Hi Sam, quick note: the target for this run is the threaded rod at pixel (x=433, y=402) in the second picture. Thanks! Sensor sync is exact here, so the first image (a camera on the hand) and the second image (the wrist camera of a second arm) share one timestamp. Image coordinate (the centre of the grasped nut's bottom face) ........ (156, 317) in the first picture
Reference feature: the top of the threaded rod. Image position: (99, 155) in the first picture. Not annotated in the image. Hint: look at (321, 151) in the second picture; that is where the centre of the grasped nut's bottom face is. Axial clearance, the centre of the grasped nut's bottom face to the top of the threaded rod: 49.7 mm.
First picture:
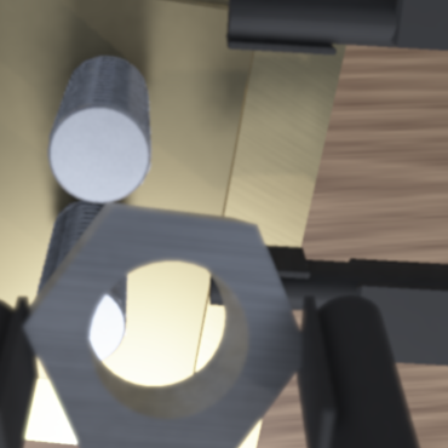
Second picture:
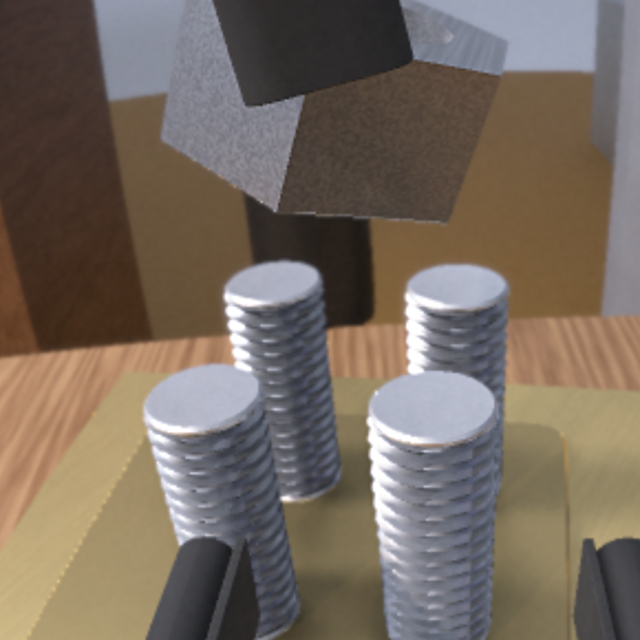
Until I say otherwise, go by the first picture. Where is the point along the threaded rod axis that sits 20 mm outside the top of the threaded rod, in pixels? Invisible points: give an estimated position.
(95, 184)
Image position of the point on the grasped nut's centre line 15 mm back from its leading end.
(166, 333)
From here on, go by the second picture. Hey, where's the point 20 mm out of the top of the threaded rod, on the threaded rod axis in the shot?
(430, 301)
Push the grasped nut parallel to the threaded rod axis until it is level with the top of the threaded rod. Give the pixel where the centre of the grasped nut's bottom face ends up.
(347, 444)
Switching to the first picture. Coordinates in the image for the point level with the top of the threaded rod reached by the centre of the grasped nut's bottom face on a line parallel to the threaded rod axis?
(152, 216)
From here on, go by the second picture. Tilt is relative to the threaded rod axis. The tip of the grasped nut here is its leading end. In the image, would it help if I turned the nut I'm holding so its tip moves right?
Yes
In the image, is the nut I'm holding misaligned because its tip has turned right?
No
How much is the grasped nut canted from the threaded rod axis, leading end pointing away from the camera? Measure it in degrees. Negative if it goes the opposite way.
6
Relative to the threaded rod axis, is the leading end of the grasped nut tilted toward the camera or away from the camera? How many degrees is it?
away, 6°
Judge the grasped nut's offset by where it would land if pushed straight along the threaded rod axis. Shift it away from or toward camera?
Away
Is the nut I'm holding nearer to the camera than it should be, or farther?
It's nearer than it should be.
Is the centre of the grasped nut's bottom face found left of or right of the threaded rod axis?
left
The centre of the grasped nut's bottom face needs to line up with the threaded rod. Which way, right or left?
right
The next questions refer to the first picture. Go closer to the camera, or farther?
Closer.
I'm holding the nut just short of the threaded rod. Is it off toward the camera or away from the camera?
It's off away from the camera.
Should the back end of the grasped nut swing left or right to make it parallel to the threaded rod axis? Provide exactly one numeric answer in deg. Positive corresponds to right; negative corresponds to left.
-4
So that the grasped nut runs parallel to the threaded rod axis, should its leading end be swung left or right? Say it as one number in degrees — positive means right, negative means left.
4
